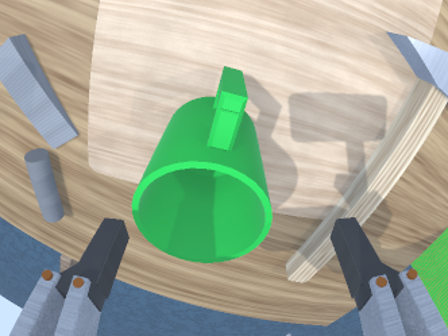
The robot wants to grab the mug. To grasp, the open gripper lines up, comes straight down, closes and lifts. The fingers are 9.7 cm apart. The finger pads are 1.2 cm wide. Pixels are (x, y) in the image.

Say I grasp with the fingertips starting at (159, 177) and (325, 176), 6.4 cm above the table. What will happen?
A finger hits the mug on the way in.
